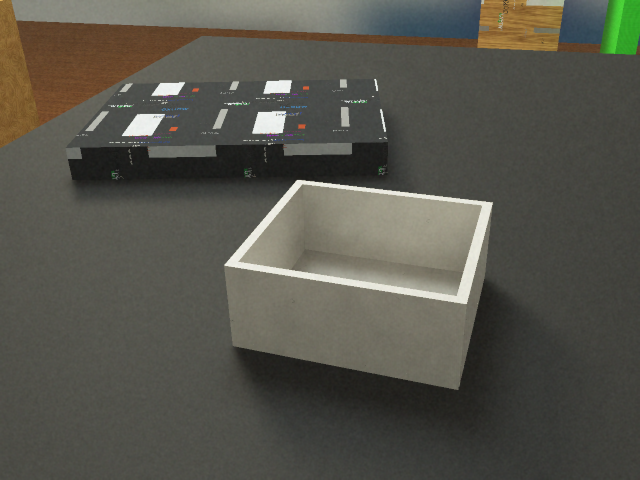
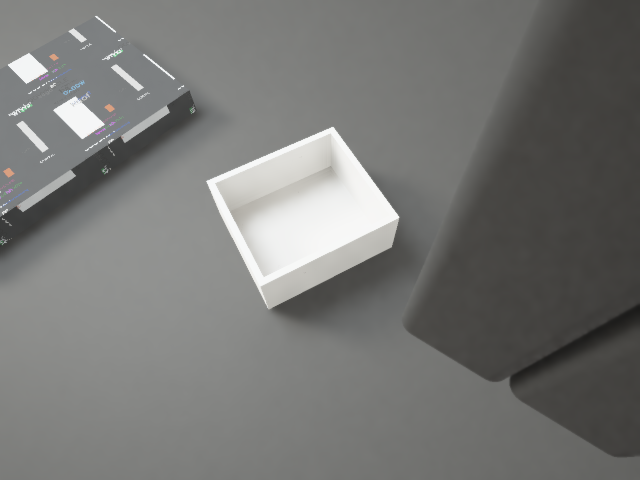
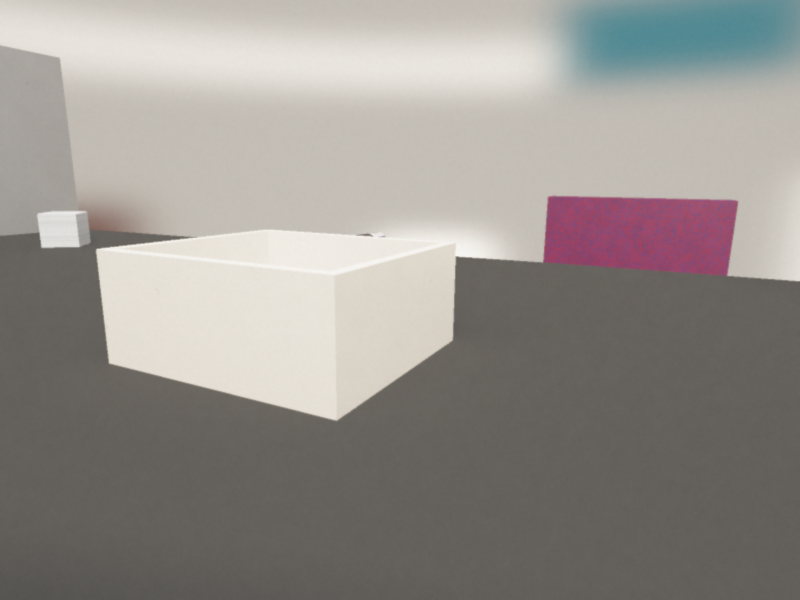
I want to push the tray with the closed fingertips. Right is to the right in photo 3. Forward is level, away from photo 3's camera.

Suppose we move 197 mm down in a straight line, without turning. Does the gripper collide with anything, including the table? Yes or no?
No
